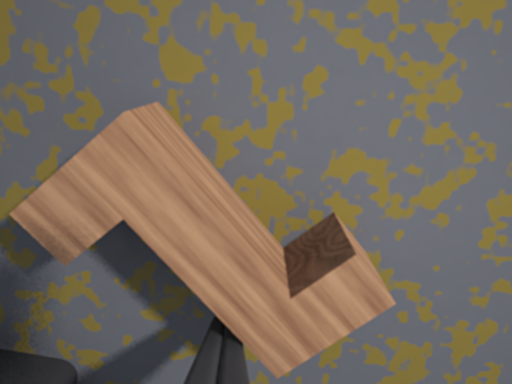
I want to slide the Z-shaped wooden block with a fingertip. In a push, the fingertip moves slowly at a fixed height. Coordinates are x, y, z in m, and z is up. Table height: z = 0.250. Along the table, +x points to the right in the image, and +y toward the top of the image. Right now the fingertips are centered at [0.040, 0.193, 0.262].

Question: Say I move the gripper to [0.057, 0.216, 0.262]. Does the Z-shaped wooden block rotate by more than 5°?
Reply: Yes
